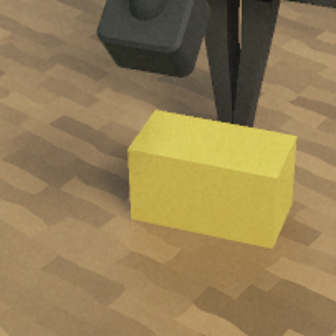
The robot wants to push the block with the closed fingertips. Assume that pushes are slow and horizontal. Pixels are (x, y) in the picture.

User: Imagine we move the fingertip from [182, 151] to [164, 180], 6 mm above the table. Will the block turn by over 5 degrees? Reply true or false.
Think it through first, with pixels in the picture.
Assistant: In the picture, it goes mostly down.
The center of mass is at [212, 178]. Projected to the push's height, it's at [212, 200].
The push's line passes left of the center of mass.
Pushing down, left of the center of mass, turns it counterclockwise.
Answer: true
